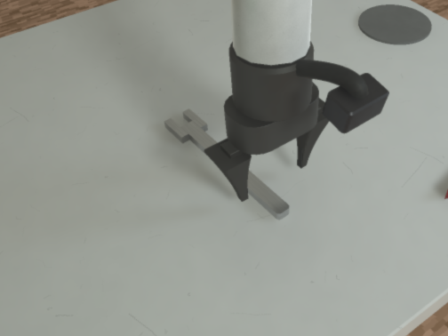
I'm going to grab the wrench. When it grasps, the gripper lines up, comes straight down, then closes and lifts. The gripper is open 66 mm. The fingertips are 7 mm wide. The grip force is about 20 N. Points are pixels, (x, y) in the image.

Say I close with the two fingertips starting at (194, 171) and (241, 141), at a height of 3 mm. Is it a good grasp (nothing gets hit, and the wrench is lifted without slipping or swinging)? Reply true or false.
true
